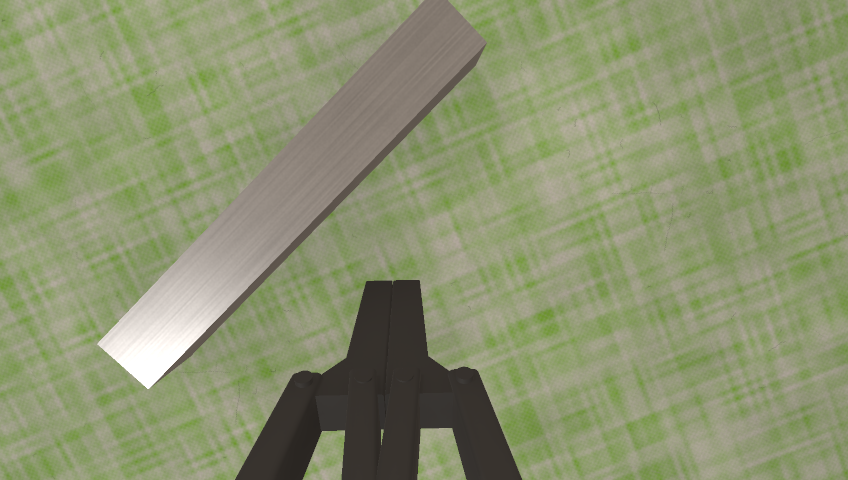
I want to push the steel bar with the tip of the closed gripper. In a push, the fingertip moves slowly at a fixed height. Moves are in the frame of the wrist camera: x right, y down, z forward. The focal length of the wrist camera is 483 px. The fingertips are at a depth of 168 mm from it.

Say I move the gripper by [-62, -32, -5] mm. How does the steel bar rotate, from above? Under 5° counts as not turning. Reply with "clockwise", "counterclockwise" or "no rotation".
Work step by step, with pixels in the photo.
The push goes from [393, 295] to [210, 201].
In the photo, it goes mostly left.
The center of mass is at [296, 196].
The push's line passes below the center of mass.
Pushing left, below the center of mass, turns it clockwise.
Answer: clockwise

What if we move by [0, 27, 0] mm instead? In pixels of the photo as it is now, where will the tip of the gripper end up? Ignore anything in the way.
[393, 374]

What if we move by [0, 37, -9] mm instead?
[391, 412]
